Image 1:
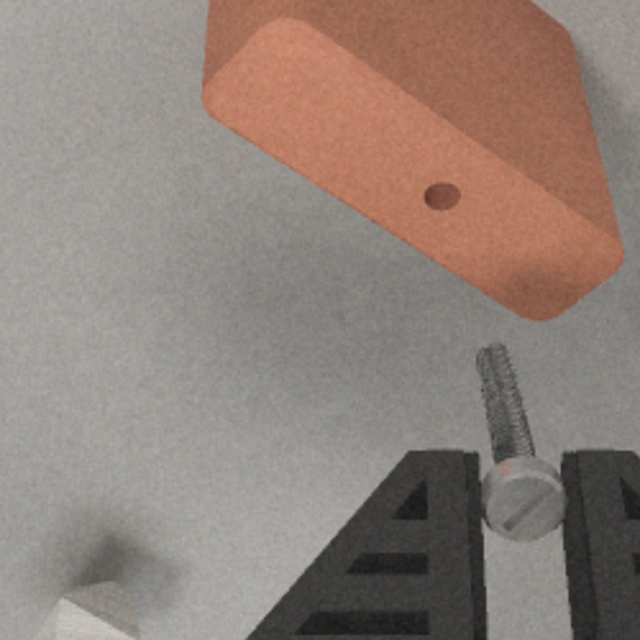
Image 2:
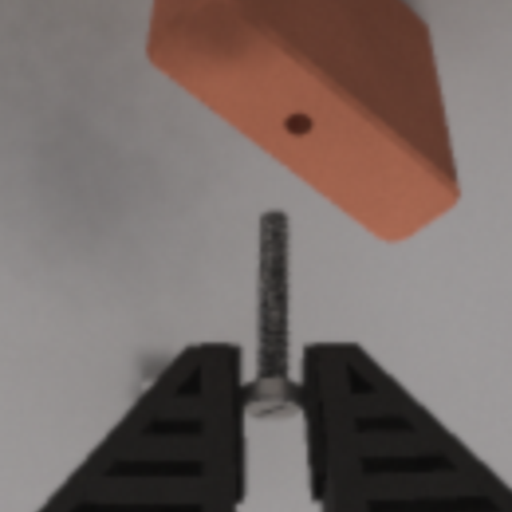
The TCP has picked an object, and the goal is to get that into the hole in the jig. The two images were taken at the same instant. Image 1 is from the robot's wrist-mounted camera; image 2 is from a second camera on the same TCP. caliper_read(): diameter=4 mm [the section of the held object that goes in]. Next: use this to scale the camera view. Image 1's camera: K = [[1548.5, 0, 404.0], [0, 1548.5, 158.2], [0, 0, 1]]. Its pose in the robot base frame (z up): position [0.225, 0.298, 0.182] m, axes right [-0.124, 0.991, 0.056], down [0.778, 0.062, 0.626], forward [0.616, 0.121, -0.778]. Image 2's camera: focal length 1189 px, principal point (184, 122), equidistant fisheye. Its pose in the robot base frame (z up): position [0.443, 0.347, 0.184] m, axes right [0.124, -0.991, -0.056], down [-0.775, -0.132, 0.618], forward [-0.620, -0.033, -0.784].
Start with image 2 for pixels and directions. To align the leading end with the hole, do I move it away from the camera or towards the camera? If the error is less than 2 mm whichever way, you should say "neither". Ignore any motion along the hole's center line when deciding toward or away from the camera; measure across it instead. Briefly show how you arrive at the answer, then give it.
Image 2: leading end at (274, 216), hole at (298, 124)
Image 1: leading end at (494, 357), hole at (442, 196)
Let g be the gap along the axis, d the offset away from image 2's camera, and s the offset to the right in image 2
s ≈ -3.6 mm
In image 2 it looks 11.9 mm out along the axis: 0.62 g + 0.78 d + 0.01 s = 11.9
In image 1 it looks 17.2 mm out along the axis: 0.65 g - 0.76 d - 0.03 s = 17.2
Solving: g = 22.9 mm, d = -2.9 mm
So: Away

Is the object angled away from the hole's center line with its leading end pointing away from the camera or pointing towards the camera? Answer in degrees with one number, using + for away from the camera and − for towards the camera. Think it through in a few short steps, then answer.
If it were straight, the object would be seen about 43° from end-on
It's seen about 59° from end-on
Its rear end leans 59 - 43 = 16° away from the camera, so its leading end points towards the camera
So: -16

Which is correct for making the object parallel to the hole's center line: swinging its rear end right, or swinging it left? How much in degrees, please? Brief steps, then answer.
Leading end at (274, 216)
20 mm back along its center line: (272, 357)
If it were straight, that would be at (274, 331)
The difference has a component of 1.9 px left
At about 8.31 px/mm, that's 1.9 / 8.31 = 0.2 mm
Its rear end leans asin(0.2 / 20) = 1° that way, so its leading end points right
So: Right, 1°
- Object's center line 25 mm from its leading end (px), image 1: (522, 496)
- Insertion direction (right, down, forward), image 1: [-0.06, -0.63, 0.78]
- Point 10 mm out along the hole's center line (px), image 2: (300, 168)
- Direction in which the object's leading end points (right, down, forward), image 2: [0.05, -0.82, 0.57]
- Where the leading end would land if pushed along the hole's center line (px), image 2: (273, 109)
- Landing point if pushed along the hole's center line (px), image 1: (474, 212)

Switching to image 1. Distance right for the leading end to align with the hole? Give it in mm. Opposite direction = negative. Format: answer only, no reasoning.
-3.5

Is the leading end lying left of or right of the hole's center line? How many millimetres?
Right, 3.5 mm
